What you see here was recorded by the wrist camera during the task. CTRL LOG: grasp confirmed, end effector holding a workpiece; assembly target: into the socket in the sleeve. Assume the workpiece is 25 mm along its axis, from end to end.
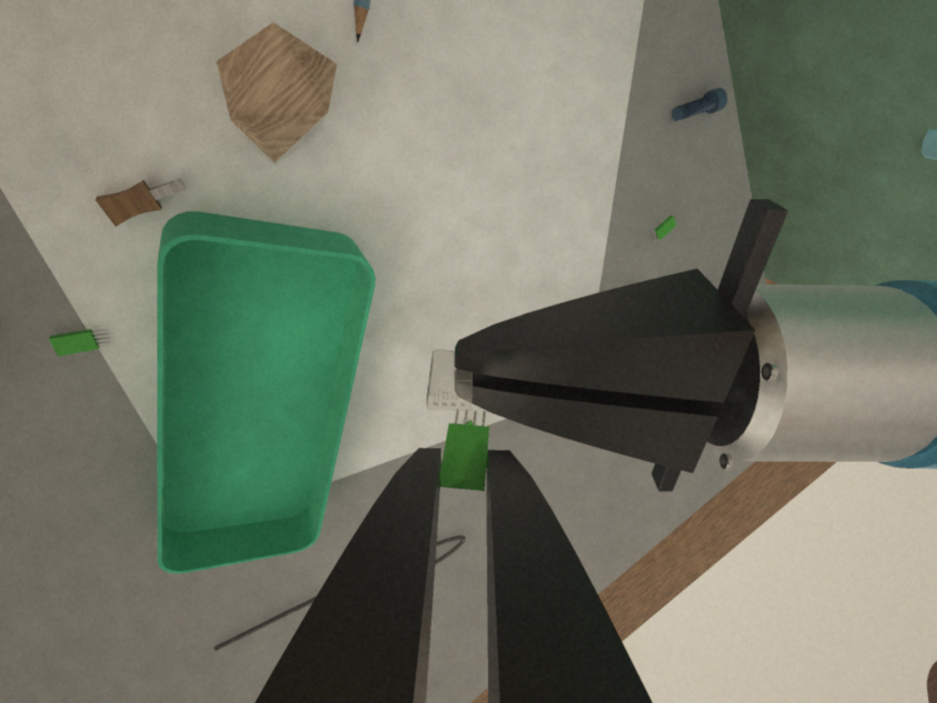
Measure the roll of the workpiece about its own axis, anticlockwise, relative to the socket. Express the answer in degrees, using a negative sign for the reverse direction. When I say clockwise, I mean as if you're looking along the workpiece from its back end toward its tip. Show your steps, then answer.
Across its tip, its midline runs from (456, 409) to (485, 412)
Matched to the socket, that would run from (456, 409) to (485, 412)
So it's rolled about 0°
=> 0
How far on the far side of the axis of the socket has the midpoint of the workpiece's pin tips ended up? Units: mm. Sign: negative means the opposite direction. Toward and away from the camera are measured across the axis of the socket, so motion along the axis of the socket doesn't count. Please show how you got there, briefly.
Tip at (471, 410), socket at (449, 404)
Gap along the axis ≈ 1.0 mm
Pushed straight in, it lands at (471, 408)
Its miss has a component of 2.9 px further from the camera
Scale that way ≈ 2.62 px/mm
Offset = 2.9 / 2.62 = 1.1 mm
=> 1.1
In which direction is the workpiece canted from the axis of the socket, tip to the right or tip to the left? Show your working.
Tip at (471, 410)
20 mm back along its center line: (464, 467)
If it were straight, that would be at (470, 464)
The difference has a component of 6.0 px to the left
At about 3.96 px/mm, that's 6.0 / 3.96 = 1.5 mm
Its back end leans asin(1.5 / 20) = 4° that way, so its tip points to the right
=> right
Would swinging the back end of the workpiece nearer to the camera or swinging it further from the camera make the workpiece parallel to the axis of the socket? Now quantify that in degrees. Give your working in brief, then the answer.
If it were straight, the workpiece would be seen about 42° from end-on
It's seen about 46° from end-on
Its back end leans 46 - 42 = 4° further from the camera, so its tip points nearer to the camera
=> 4° nearer
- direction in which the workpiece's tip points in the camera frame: [0.09, -0.63, 0.77]
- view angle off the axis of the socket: 41°
